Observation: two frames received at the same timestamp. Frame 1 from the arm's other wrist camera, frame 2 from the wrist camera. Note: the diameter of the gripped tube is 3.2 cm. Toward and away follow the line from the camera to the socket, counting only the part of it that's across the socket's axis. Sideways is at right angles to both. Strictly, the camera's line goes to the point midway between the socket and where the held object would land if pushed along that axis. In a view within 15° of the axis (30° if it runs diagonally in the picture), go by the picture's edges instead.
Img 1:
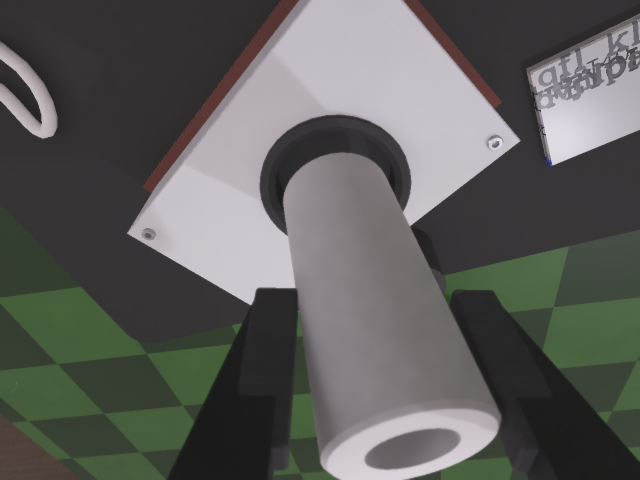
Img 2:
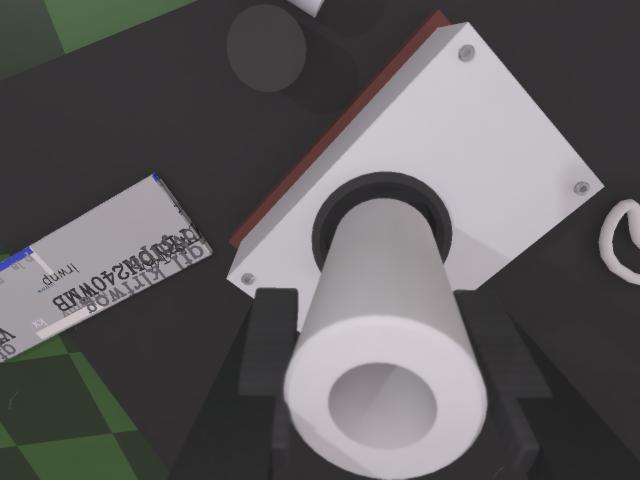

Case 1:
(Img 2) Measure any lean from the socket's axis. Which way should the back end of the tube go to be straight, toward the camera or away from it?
Away from the camera, by 7.6°.
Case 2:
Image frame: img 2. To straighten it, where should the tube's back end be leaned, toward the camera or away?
It should be leaned away from the camera.
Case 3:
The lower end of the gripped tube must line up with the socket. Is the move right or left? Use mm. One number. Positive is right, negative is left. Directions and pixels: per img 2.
0
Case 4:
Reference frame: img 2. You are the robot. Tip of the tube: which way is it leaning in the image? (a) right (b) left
a
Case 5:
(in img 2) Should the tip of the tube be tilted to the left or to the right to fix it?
The tip should be tilted to the left.
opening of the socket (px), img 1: (335, 191)
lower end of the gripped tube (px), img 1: (336, 199)
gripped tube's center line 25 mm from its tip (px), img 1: (354, 257)
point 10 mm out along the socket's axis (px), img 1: (336, 209)
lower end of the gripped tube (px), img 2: (382, 246)
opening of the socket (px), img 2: (381, 241)
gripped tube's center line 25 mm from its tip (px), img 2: (382, 279)
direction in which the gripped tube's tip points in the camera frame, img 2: [0.15, -0.34, 0.93]
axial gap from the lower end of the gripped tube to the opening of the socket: 4 mm
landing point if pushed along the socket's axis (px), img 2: (381, 241)
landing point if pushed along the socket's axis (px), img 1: (335, 192)
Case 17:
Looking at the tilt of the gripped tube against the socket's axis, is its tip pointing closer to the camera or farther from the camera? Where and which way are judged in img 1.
closer
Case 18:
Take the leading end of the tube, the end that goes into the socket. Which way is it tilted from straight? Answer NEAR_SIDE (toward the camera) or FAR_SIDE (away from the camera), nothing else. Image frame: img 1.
NEAR_SIDE
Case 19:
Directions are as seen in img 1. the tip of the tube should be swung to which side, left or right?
right
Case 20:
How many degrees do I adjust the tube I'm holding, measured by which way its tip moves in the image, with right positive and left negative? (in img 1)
8.3°
